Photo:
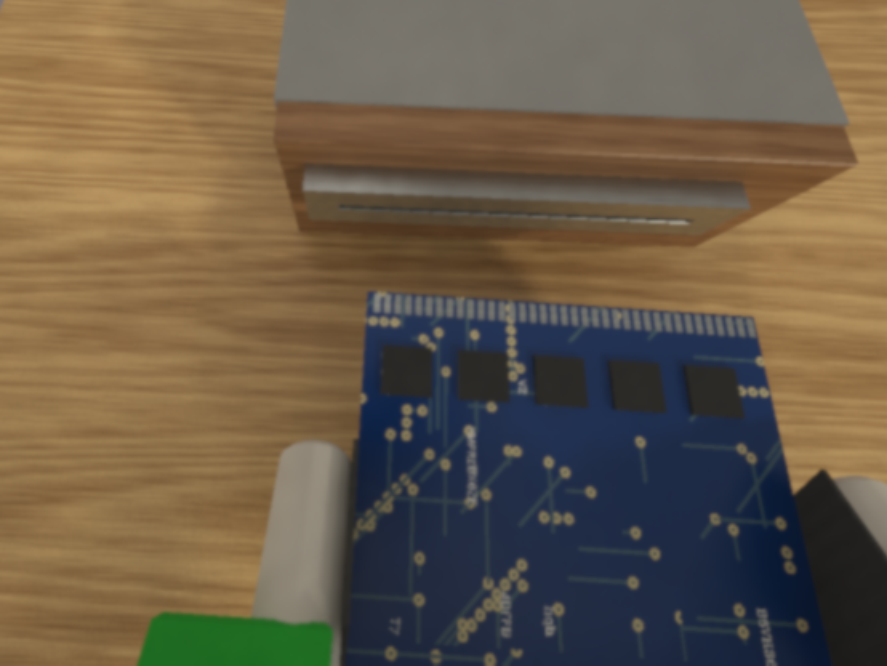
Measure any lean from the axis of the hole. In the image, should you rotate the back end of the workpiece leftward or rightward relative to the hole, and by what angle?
Rightward, 2°
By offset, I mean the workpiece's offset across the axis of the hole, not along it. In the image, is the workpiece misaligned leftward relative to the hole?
No
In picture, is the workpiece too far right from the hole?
Yes
